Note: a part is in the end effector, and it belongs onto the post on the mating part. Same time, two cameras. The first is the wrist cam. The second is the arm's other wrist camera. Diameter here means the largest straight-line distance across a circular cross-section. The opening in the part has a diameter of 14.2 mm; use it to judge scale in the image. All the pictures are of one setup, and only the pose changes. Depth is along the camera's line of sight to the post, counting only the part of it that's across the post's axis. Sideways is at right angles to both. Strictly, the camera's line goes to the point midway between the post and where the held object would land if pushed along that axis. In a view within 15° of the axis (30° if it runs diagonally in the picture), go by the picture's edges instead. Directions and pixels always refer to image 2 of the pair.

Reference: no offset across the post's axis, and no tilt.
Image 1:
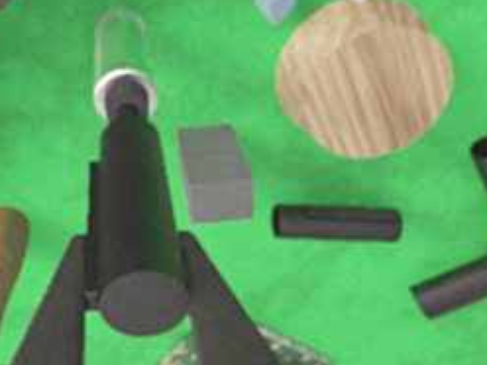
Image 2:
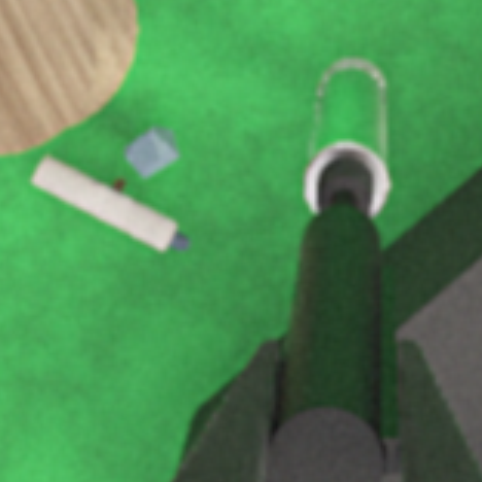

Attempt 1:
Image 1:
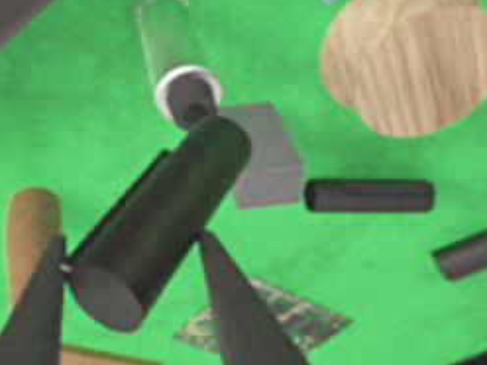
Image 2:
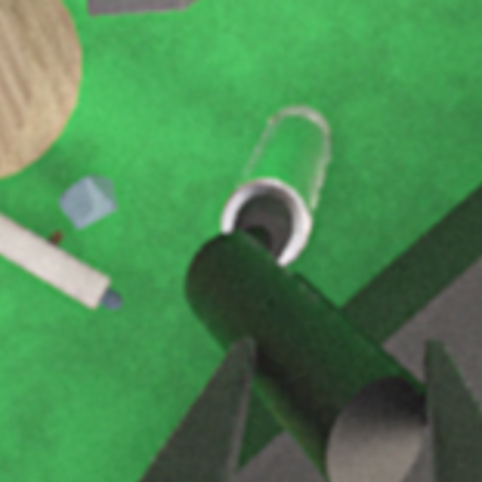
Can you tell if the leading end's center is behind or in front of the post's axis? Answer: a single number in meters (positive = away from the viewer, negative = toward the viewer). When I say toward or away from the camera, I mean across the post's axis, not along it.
0.0020
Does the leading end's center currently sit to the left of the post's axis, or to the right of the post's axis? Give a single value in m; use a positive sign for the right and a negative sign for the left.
-0.0037

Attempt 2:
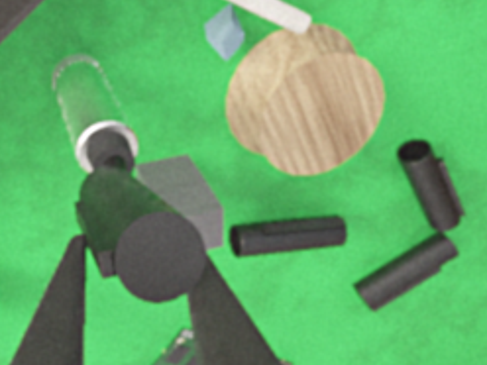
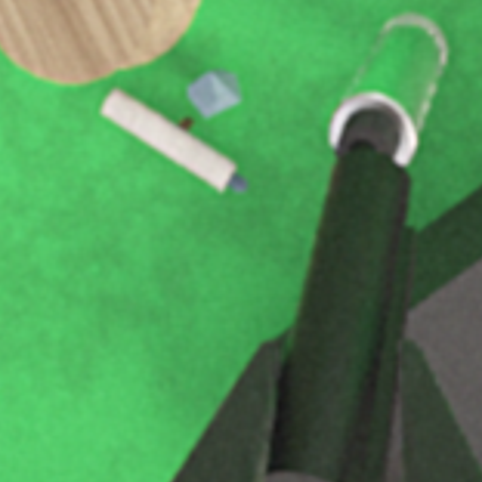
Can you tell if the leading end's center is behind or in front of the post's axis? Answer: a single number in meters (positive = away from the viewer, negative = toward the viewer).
-0.0029
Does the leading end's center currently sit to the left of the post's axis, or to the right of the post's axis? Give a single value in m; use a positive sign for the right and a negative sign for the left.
0.0035

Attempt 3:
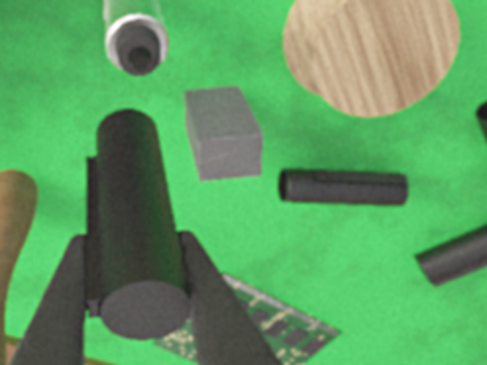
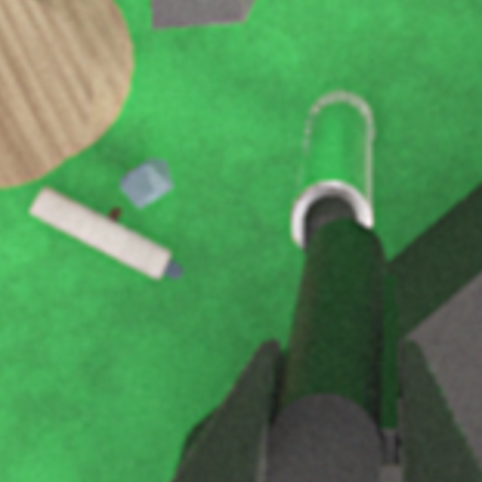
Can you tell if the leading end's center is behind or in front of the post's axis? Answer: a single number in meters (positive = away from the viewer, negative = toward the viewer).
-0.0107
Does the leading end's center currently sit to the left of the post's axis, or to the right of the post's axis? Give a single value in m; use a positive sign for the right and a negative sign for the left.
0.0038
